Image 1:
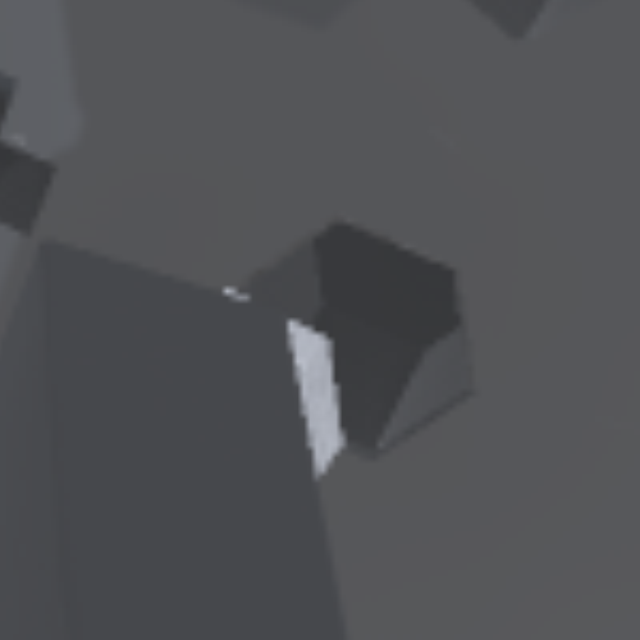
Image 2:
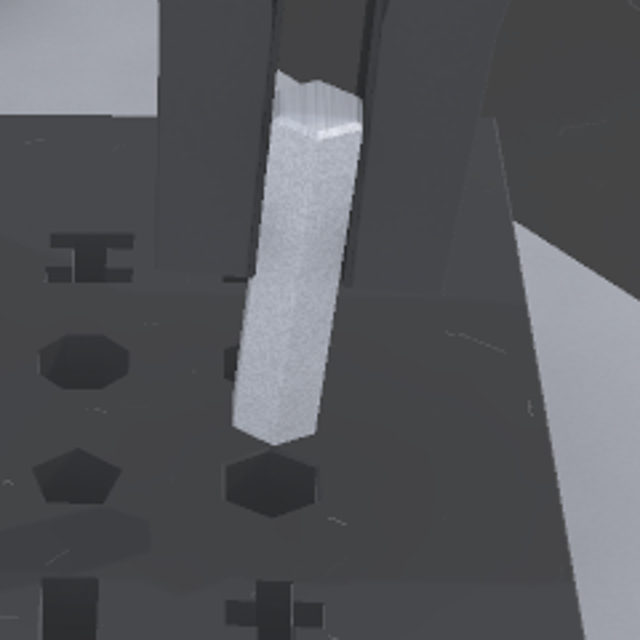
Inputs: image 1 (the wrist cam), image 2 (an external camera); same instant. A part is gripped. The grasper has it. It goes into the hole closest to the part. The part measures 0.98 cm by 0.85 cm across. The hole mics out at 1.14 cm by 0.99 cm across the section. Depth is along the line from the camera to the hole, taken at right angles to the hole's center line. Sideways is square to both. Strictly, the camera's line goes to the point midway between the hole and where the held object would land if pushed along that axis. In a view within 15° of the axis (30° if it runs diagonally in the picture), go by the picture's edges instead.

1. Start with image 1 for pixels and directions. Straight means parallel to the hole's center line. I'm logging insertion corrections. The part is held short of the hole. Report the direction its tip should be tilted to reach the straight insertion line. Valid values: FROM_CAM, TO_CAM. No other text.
FROM_CAM

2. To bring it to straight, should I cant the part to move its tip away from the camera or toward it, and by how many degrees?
Tip away from the camera, 5°

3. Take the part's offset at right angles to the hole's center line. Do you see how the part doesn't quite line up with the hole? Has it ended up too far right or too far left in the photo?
It's ended up too far left.

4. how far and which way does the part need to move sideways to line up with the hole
3.0 mm right
